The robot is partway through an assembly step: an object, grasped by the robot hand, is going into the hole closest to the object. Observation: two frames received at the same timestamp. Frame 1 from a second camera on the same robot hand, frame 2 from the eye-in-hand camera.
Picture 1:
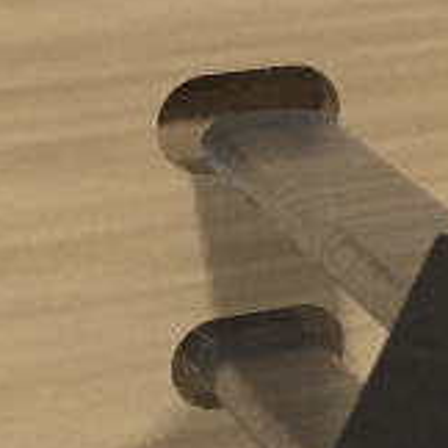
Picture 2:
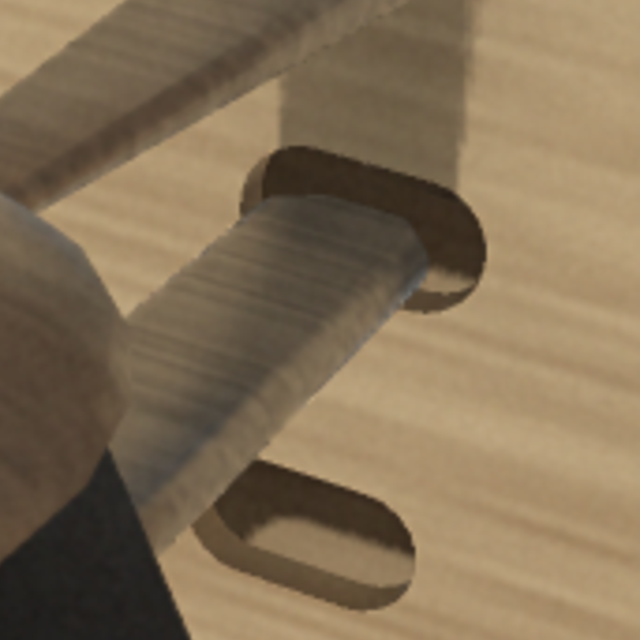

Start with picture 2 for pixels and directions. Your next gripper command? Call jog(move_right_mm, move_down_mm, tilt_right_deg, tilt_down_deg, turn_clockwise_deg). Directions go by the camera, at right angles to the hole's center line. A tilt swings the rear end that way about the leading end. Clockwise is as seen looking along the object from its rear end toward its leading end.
jog(-0.1, 0.4, 0, 0, 0)

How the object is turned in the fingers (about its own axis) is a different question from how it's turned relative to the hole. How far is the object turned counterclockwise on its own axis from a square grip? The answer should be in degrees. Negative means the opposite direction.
-8
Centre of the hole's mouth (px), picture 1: [250, 119]
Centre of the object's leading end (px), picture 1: [250, 125]
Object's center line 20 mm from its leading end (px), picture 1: [339, 199]
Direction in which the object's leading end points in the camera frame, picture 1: [-0.43, -0.36, 0.83]
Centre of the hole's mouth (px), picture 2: [361, 229]
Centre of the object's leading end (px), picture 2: [361, 223]
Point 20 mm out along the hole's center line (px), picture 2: [239, 343]
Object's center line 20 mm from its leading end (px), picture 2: [239, 337]
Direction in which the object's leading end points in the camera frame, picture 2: [0.43, -0.40, 0.81]
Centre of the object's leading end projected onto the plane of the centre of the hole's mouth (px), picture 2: [362, 223]
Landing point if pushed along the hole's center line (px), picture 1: [250, 124]
